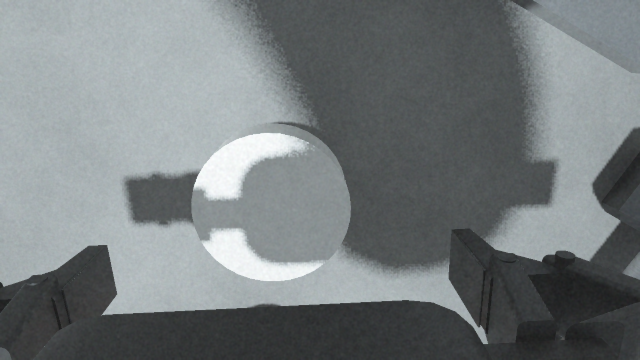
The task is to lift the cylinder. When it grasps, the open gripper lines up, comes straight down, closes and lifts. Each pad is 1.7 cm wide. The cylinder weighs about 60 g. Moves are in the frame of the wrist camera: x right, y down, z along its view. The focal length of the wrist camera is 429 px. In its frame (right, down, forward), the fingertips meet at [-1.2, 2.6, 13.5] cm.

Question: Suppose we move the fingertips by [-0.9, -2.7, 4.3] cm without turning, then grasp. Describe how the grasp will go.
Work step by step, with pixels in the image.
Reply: Open fingertips: [141, 183] and [397, 172]
Their height above the table: 1.2 cm
Way in: clear.
The fingers overlap it by 0.8 cm from their tips.
Width at the pads: 6.3 cm
Once gripped, the pads press on it about 5° from head-on.
Weight: about 60 g
Center of mass: [273, 202], 1.1 cm horizontally from the middle of where it's gripped
The pads can hold that.
Answer: It's held firmly, and lifts cleanly.
